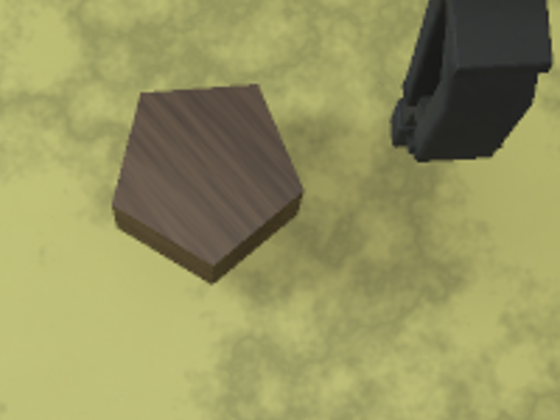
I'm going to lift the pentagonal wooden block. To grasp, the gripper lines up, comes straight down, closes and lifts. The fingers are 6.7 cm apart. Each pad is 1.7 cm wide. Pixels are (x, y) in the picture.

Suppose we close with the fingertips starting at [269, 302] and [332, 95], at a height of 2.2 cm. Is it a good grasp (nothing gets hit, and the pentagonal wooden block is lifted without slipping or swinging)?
No.
